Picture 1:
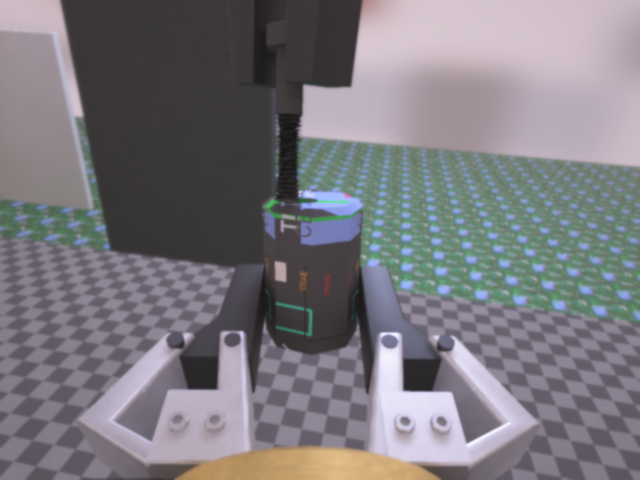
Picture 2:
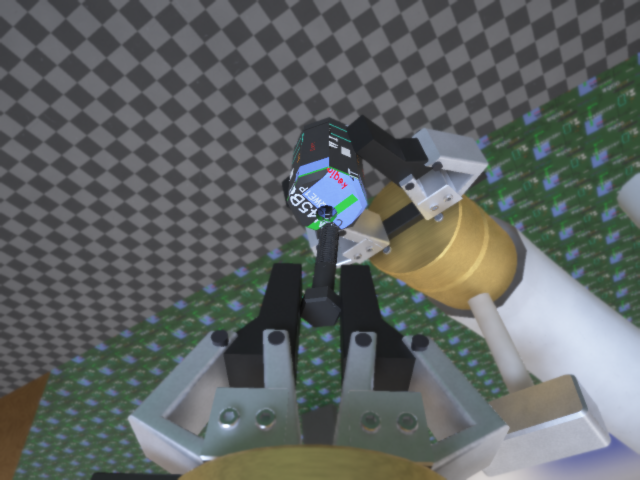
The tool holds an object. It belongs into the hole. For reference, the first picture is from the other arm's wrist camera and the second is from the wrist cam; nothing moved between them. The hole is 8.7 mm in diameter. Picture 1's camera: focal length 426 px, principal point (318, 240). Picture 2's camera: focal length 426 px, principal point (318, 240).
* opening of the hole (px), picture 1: (304, 200)
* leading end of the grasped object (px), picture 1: (287, 201)
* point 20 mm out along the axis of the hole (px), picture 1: (304, 133)
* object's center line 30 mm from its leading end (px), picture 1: (289, 93)
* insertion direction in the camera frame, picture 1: [-0.02, 0.95, 0.31]
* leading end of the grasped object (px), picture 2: (329, 232)
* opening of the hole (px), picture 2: (326, 214)
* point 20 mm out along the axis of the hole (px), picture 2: (326, 247)
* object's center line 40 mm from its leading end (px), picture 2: (321, 299)
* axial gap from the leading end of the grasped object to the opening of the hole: 1.3 mm
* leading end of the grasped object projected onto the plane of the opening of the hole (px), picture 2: (329, 230)
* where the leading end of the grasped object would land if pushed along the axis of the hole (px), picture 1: (287, 205)

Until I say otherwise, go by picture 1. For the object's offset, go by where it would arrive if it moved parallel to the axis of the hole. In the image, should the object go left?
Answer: No

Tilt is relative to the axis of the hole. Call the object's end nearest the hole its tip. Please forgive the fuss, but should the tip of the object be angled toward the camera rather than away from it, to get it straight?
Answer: No

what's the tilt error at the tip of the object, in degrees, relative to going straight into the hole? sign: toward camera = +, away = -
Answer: +6.8°

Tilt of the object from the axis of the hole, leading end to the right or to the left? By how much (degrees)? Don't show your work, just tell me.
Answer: left, 1.4 degrees

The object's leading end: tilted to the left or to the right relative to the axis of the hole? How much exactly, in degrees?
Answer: left, 1.4 degrees

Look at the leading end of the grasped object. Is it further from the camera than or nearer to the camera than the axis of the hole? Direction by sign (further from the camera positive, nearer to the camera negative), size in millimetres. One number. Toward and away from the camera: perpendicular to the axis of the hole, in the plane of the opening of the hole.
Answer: -6.9

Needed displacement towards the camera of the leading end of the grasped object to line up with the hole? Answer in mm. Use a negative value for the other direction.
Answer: -6.9
